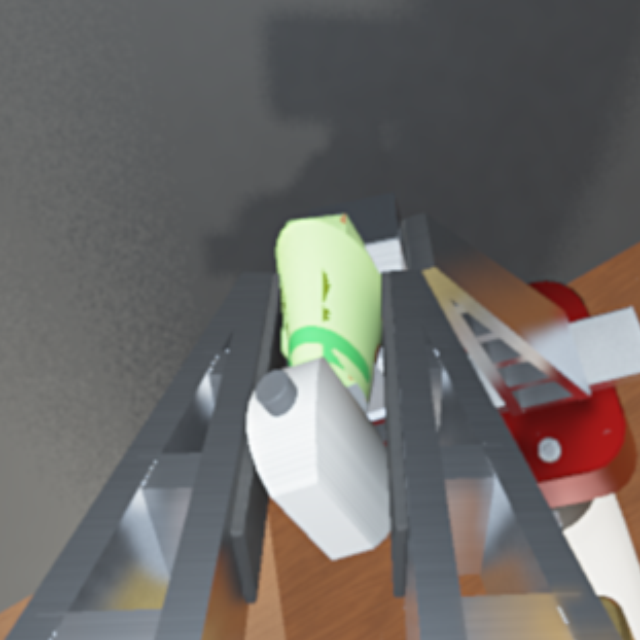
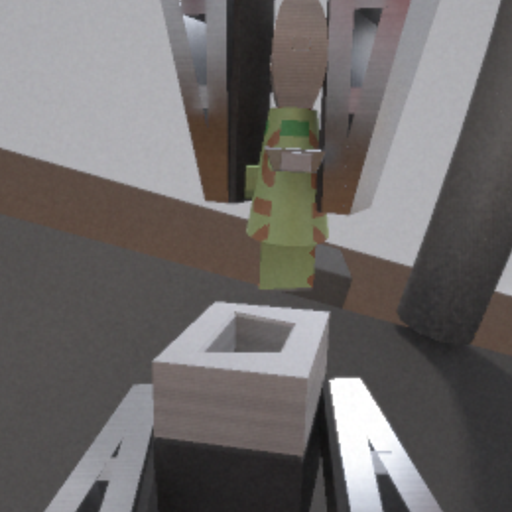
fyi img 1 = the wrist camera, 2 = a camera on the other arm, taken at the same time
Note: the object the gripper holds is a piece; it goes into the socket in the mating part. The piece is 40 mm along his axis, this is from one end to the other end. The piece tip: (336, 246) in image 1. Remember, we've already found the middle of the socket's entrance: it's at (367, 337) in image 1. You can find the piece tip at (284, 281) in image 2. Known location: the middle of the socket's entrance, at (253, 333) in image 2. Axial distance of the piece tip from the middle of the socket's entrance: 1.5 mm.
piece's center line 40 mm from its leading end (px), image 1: (325, 520)
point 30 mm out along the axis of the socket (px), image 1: (369, 519)
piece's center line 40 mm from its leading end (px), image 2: (298, 8)
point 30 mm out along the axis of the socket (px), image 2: (261, 79)
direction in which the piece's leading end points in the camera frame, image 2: [-0.05, 0.97, 0.24]
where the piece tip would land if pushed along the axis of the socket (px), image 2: (284, 291)
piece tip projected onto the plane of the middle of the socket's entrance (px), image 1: (336, 240)
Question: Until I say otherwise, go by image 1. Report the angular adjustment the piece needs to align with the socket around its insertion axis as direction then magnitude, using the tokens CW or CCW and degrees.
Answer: CW 12
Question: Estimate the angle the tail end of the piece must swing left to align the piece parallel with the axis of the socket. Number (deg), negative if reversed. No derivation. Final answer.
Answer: 0
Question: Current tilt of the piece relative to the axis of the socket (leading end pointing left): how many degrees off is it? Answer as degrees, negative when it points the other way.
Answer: 0
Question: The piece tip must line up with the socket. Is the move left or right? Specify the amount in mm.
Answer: right, 5.1 mm
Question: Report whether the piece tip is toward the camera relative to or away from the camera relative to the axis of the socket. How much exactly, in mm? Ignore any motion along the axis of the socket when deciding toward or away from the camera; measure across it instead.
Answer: toward, 20.7 mm
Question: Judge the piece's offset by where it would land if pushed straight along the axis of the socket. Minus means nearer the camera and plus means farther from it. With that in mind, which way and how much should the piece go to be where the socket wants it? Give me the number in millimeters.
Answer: +20.7 mm
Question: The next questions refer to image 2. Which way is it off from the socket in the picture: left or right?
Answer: Right
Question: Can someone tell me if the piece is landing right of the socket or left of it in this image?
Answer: It's landing right of it.
